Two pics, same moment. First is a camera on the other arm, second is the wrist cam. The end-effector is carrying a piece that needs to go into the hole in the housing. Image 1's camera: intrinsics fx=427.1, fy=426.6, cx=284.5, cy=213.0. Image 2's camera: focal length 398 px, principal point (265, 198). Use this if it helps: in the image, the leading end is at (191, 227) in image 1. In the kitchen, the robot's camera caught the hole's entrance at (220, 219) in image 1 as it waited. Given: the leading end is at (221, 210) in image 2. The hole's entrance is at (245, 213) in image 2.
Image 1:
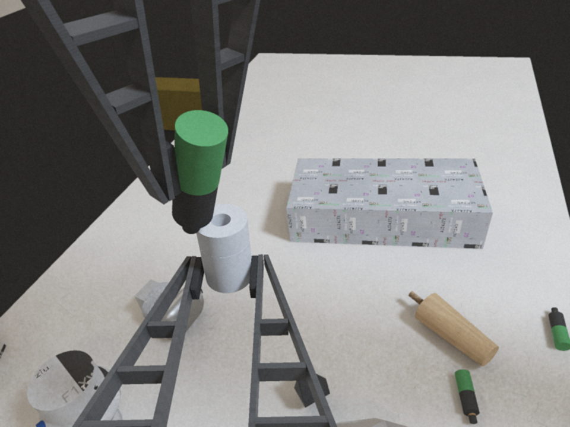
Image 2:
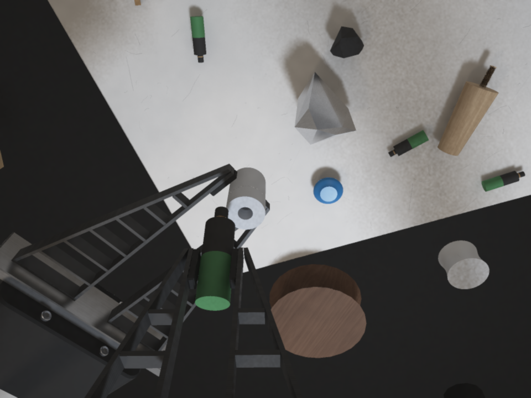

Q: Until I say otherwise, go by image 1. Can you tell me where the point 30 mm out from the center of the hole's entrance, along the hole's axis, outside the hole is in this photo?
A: (206, 128)
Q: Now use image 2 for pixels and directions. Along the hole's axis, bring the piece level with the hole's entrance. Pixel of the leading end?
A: (222, 207)
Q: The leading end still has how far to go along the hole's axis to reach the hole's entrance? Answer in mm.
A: 1.8 mm
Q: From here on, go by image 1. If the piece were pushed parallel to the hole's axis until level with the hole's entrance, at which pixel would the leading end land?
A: (192, 231)
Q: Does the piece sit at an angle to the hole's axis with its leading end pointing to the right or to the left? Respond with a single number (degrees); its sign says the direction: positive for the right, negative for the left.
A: -11
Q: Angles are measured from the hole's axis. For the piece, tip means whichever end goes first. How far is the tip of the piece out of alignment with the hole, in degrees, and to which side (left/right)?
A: 11 degrees, left
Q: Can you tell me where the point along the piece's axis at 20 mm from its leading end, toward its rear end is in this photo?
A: (196, 181)
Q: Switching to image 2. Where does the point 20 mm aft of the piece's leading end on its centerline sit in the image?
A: (217, 255)
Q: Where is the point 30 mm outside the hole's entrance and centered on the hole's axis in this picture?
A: (240, 265)
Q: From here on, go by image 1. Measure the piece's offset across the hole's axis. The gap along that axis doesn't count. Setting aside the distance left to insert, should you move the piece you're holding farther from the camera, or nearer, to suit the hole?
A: Farther
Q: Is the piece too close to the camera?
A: Yes.
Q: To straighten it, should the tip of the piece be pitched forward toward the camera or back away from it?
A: The tip should be pitched forward toward the camera.
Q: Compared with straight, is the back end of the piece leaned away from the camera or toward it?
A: Toward the camera
